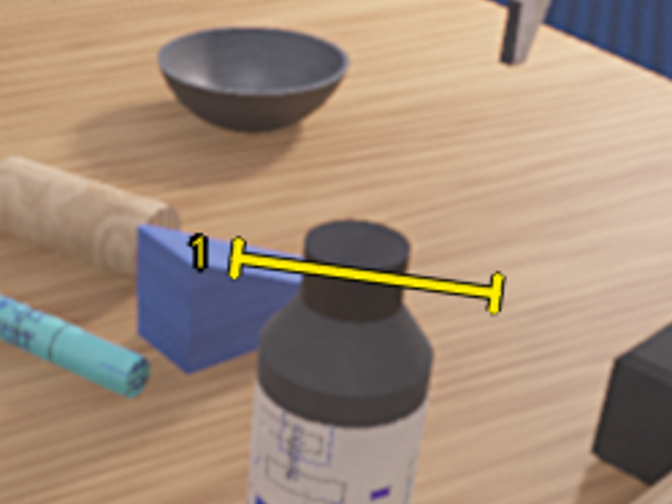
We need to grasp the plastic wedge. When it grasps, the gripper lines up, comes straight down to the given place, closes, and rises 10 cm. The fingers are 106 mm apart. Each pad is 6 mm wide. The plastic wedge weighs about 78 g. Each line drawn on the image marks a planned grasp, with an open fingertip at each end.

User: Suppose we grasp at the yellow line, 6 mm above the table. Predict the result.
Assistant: A finger catches its edge, and pushes it aside.
